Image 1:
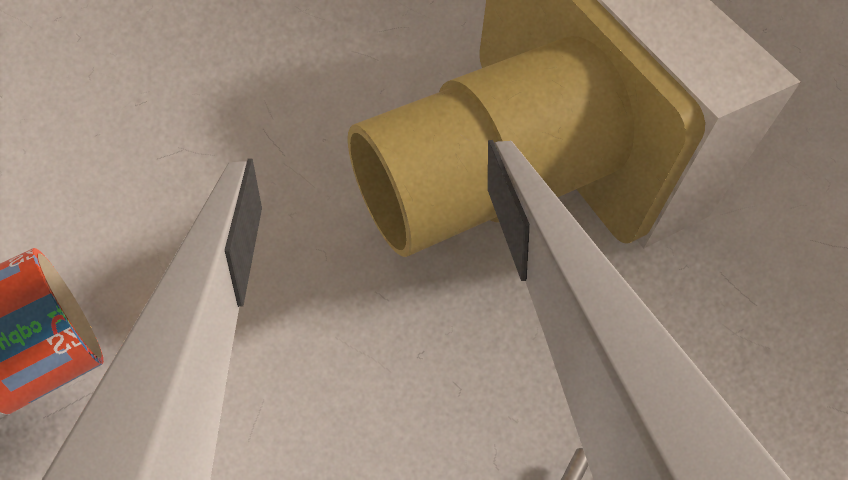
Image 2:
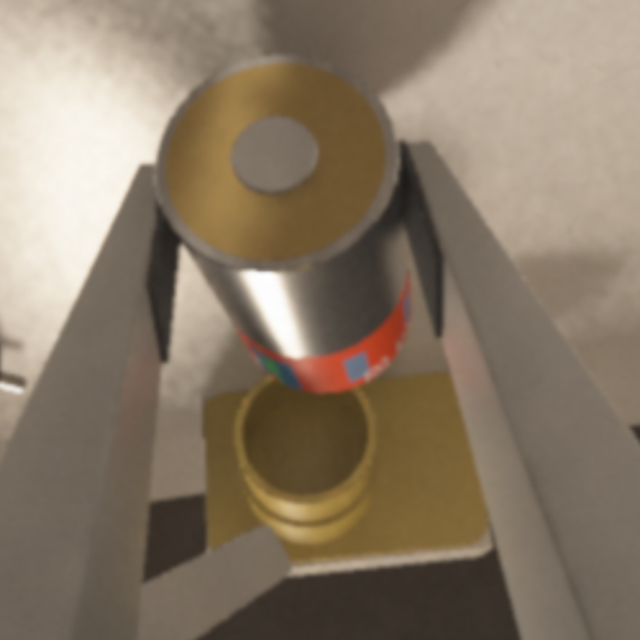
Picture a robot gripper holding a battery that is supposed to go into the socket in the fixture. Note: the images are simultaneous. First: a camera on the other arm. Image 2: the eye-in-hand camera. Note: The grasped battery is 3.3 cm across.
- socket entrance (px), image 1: [377, 192]
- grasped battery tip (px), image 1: [70, 305]
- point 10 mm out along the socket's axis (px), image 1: [343, 206]
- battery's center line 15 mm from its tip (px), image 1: [9, 336]
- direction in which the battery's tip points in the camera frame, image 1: [0.82, -0.47, 0.32]
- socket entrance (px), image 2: [305, 431]
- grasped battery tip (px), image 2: [325, 309]
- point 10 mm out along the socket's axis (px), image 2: [304, 423]
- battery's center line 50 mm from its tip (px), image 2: [287, 194]
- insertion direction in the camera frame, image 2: [-0.03, 0.37, 0.93]
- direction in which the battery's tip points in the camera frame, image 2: [0.08, 0.36, 0.93]
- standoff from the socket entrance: 81.7 mm
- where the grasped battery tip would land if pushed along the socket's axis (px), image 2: [327, 413]
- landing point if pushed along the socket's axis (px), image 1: [367, 185]
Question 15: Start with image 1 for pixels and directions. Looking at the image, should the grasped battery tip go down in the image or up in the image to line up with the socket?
down
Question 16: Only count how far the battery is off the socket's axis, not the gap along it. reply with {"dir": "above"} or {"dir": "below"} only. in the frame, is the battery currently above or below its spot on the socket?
{"dir": "above"}
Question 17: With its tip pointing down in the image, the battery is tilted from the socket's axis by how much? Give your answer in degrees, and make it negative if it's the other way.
-5
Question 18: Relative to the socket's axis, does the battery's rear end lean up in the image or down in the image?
down
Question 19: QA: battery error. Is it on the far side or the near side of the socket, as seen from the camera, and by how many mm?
Far side, 7.2 mm
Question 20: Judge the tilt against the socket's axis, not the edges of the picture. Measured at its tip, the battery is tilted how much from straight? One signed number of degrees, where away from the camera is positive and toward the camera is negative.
+4°
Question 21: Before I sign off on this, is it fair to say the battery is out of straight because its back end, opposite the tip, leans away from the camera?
No
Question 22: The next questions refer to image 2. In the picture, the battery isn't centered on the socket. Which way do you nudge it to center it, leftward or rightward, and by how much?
Leftward, 5.8 mm
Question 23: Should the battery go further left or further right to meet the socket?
left
